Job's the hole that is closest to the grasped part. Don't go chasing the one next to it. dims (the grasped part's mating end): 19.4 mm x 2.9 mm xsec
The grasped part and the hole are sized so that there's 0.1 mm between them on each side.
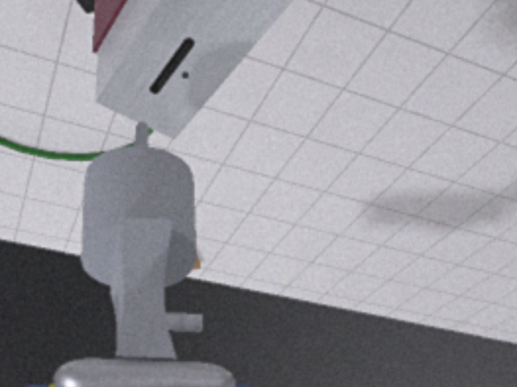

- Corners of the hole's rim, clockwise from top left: [186, 36], [197, 42], [157, 95], [147, 90]
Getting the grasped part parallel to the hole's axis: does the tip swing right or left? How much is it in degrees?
1° right
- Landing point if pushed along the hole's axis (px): [140, 64]
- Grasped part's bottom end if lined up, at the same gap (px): [172, 152]
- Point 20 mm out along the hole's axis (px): [171, 125]
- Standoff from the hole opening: 28.8 mm
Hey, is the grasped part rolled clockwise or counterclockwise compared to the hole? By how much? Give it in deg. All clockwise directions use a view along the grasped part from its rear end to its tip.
25° counterclockwise
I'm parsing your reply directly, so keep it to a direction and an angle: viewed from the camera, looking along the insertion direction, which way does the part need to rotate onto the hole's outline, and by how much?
clockwise 25°
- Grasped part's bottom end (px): [139, 150]
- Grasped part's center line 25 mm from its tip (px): [139, 237]
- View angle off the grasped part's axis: 48°
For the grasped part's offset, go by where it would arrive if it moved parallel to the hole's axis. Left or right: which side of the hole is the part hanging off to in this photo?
left
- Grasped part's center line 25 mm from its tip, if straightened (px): [137, 236]
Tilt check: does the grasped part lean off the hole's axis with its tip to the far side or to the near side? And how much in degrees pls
1° to the near side
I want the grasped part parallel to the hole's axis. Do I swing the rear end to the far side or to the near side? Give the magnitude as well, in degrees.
1° to the near side
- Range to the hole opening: 18.2 cm
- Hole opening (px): [171, 67]
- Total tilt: 1°
